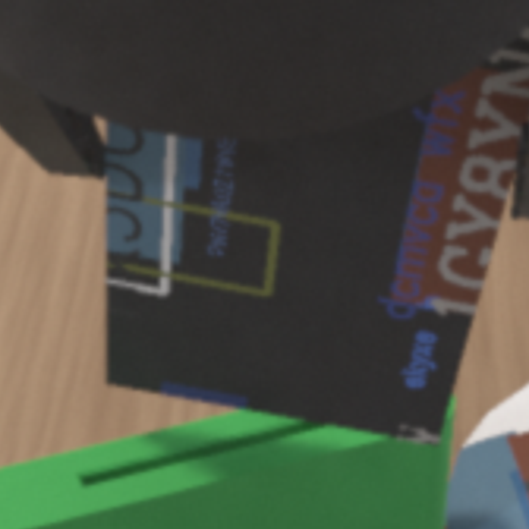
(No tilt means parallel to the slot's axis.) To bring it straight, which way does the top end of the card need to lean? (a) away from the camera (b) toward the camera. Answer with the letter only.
a

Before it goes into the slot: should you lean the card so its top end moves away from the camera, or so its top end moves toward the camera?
away

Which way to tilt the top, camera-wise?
Away from the camera.

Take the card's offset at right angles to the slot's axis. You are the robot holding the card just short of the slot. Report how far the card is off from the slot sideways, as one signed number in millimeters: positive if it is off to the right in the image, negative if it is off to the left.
+3.9 mm

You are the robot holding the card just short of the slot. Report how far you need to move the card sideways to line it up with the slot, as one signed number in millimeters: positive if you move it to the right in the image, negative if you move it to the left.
-3.9 mm

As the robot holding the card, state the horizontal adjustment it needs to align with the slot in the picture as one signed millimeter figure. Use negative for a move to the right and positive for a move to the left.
+3.9 mm

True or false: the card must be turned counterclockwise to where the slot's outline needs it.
True

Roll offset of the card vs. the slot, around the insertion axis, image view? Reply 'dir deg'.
cw 29

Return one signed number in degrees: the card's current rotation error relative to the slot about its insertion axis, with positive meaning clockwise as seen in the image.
29

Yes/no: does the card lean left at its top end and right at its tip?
no
